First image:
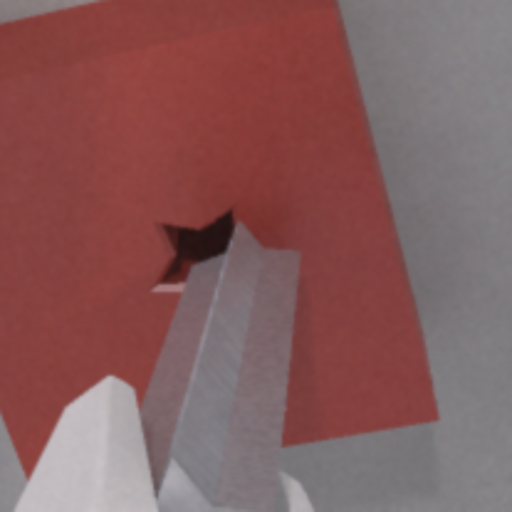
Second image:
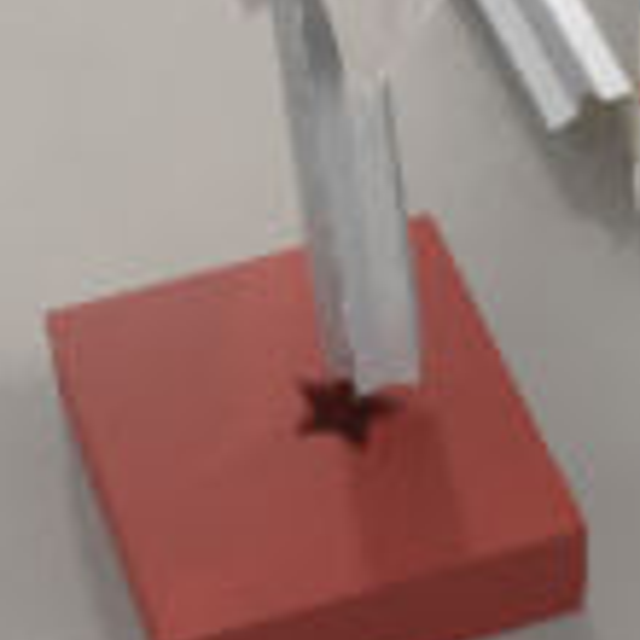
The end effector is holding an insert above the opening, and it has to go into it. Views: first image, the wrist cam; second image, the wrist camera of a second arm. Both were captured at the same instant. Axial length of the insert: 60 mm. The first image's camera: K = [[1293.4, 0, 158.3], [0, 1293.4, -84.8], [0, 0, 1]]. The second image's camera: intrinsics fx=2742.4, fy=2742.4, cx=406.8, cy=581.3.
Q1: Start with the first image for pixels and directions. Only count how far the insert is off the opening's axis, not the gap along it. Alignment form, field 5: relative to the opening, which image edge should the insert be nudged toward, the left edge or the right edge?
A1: Left edge
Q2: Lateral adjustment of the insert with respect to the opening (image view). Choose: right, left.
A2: Left
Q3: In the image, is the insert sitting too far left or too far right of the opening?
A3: Right
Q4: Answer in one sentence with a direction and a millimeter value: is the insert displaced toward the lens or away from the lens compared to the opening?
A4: It is displaced 1.5 mm toward the lens.
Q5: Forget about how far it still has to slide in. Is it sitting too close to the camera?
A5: Yes
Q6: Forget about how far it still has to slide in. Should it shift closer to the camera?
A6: No
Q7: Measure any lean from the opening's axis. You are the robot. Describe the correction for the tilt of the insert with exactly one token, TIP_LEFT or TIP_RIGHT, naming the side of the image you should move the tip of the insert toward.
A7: TIP_LEFT
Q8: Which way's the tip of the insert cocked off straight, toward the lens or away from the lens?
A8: Away
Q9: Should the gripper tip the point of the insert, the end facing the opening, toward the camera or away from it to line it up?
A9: Toward the camera
